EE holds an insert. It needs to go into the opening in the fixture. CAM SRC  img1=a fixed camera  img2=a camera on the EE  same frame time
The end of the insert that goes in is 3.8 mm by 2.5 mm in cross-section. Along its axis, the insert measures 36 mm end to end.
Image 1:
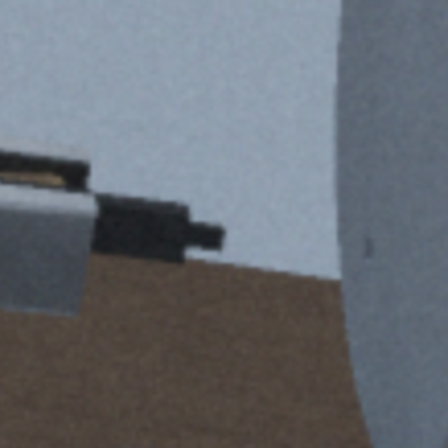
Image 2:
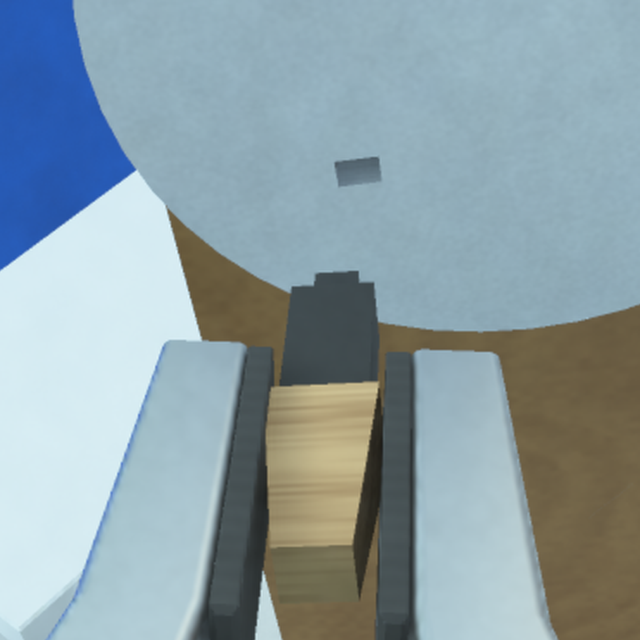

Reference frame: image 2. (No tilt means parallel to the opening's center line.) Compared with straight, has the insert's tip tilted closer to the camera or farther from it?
Farther from the camera.

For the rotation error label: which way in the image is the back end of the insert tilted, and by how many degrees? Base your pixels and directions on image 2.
Left, 3°

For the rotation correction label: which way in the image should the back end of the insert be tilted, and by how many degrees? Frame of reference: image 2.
Right, 3°

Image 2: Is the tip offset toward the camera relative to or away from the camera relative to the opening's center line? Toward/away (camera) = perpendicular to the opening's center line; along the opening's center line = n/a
Toward

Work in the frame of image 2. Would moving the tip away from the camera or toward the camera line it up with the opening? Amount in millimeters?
Away, 1.0 mm

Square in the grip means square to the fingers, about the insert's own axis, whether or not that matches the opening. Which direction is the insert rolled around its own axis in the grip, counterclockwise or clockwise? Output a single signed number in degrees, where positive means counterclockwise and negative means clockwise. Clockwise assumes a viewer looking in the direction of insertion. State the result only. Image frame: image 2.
6
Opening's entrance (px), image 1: [367, 250]
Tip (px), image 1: [222, 238]
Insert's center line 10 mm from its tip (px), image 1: [140, 228]
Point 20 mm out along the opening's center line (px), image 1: [204, 252]
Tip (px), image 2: [338, 283]
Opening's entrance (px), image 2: [358, 171]
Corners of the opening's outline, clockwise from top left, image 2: [334, 161], [378, 156], [382, 181], [338, 187]
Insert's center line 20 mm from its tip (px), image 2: [326, 427]
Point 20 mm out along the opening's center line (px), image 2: [363, 309]
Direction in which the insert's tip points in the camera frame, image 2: [0.08, -0.61, 0.79]
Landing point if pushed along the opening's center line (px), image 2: [335, 164]
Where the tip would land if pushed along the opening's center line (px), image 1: [364, 236]

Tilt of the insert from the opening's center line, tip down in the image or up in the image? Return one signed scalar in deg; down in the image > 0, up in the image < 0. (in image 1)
8

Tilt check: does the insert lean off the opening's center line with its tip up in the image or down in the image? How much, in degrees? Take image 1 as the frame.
Down, 8 degrees
